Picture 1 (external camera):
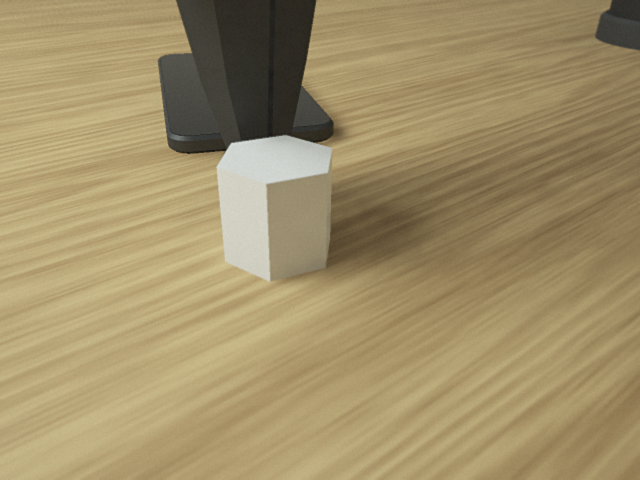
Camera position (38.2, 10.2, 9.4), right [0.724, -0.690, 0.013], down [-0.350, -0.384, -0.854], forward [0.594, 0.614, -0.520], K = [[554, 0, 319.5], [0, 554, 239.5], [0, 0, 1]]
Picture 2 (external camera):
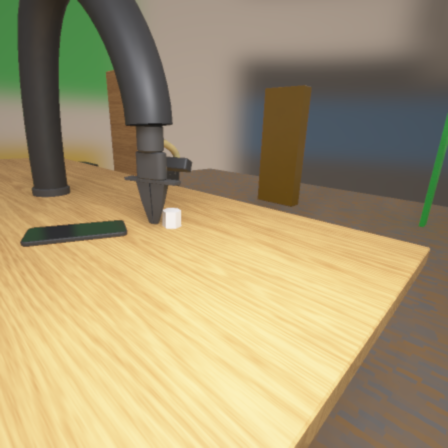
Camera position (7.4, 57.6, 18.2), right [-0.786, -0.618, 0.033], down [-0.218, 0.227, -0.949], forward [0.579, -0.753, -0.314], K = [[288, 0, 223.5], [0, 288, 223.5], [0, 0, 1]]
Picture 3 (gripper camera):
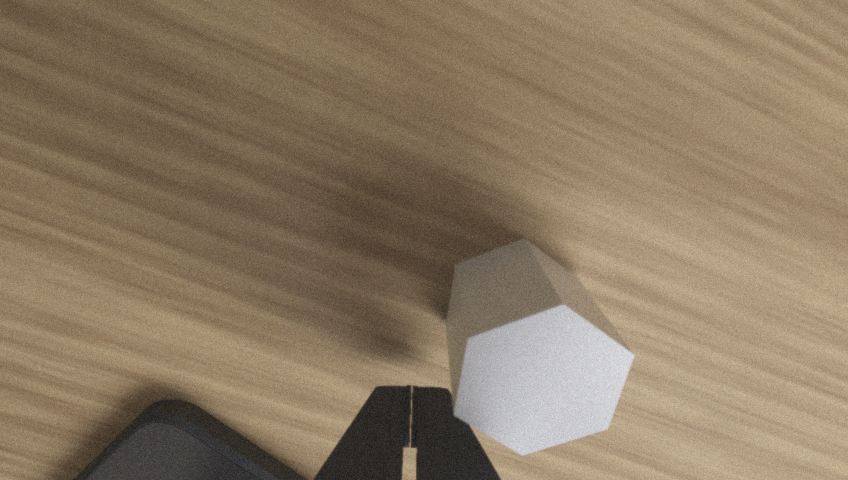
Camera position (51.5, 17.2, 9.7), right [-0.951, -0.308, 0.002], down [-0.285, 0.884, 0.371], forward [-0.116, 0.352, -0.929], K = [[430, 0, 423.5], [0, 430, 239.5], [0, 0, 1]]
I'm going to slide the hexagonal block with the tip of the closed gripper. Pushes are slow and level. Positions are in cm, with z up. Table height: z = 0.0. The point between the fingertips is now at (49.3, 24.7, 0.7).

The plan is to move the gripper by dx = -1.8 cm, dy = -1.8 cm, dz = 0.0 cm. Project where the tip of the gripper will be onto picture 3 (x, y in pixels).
(501, 354)

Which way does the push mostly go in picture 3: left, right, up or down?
right

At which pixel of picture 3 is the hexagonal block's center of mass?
(523, 337)

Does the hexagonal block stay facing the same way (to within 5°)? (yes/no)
no

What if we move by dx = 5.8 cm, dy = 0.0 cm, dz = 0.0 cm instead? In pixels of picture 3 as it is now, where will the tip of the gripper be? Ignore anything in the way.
(185, 333)
